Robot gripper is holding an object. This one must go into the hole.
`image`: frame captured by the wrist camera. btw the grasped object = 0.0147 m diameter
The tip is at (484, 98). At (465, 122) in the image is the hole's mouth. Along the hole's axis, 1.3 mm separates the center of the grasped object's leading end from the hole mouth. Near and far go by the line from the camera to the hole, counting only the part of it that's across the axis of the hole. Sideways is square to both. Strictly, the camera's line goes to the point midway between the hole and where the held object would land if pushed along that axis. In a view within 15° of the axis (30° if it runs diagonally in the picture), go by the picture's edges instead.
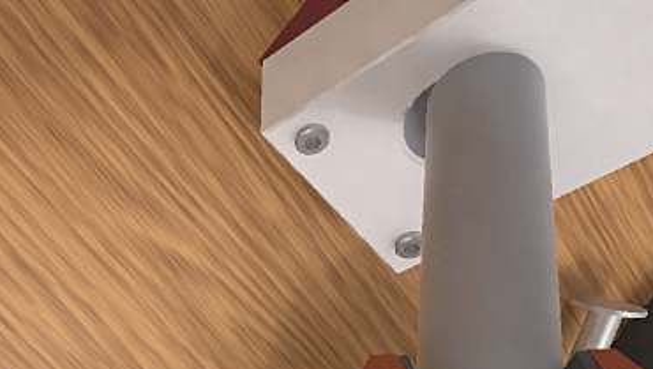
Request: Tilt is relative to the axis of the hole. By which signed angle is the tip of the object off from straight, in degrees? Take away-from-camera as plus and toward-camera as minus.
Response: +4°

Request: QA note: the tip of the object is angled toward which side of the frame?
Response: Right

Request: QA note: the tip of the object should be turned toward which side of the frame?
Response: Left

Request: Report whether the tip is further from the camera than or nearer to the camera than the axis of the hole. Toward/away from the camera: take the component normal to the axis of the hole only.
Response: nearer

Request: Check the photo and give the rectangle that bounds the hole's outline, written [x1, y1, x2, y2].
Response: [403, 73, 531, 167]

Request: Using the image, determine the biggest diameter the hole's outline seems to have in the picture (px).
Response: 133

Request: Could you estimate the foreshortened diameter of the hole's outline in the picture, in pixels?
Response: 87

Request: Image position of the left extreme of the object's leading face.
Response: (427, 113)

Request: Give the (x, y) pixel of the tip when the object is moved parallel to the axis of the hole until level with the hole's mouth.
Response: (483, 93)

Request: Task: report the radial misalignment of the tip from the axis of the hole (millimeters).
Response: 5.0
